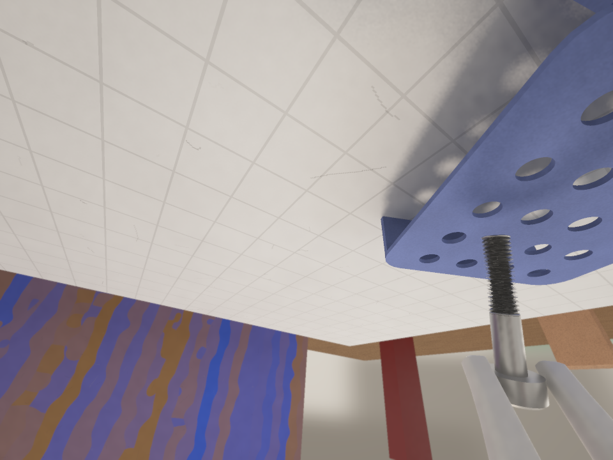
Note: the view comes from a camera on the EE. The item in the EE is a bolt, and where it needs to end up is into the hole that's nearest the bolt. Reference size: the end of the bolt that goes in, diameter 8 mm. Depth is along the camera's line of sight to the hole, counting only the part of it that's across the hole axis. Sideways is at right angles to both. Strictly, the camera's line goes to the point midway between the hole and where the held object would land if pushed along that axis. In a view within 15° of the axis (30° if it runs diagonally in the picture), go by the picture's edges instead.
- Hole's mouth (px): (487,210)
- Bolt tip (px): (495,236)
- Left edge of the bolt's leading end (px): (481,237)
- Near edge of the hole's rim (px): (484,203)
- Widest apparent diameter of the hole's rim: 31 px
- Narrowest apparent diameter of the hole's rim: 14 px
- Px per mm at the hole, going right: 3.5
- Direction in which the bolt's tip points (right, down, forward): [0.03, -0.98, 0.18]

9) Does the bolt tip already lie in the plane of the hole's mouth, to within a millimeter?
No
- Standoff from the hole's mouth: 10.8 mm
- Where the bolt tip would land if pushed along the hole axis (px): (484,210)
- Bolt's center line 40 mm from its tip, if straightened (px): (555,376)

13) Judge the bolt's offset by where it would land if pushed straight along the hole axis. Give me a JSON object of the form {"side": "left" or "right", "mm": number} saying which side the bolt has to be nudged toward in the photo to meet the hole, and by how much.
{"side": "right", "mm": 0.8}

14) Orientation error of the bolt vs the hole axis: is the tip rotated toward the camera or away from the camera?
Toward

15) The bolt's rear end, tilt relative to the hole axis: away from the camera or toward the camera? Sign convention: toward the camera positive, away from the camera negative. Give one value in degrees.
-20

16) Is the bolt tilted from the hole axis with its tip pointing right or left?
Right

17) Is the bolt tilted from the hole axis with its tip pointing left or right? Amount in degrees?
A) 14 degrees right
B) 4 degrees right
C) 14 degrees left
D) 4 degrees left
A
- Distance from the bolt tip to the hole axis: 0.8 mm
